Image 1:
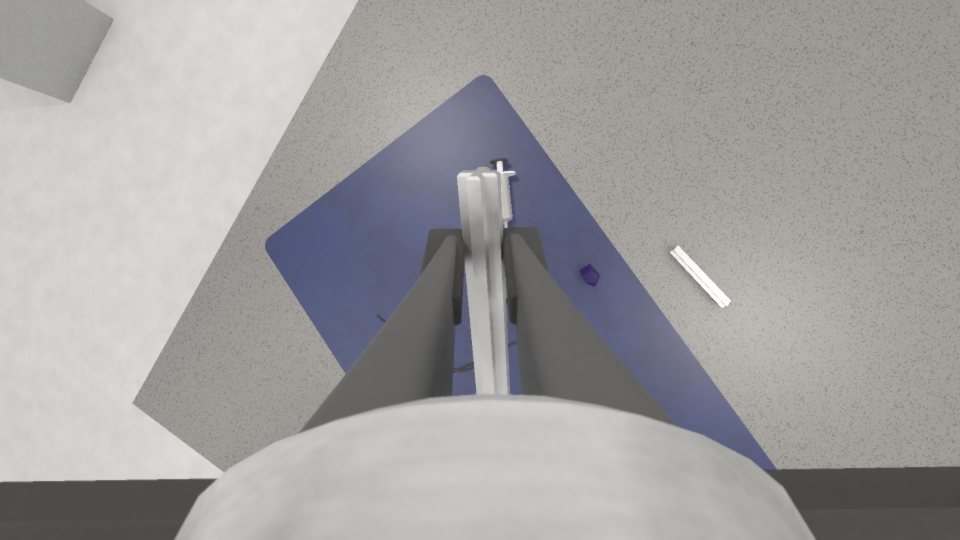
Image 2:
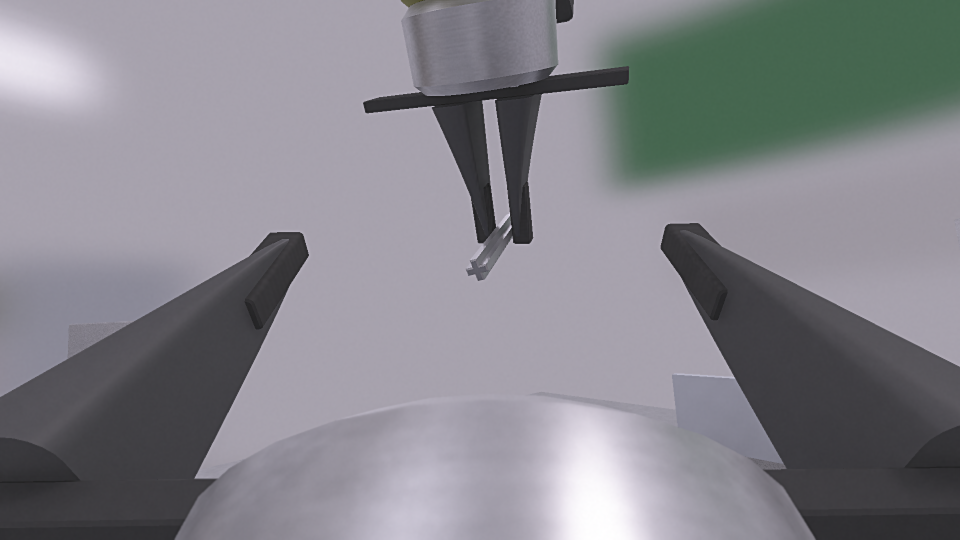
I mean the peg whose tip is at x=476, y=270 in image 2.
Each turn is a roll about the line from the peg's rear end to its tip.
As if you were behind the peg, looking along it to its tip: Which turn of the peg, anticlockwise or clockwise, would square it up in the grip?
Anticlockwise

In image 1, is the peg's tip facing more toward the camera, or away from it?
Away

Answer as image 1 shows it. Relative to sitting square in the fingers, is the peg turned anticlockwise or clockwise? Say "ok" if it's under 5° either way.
Clockwise
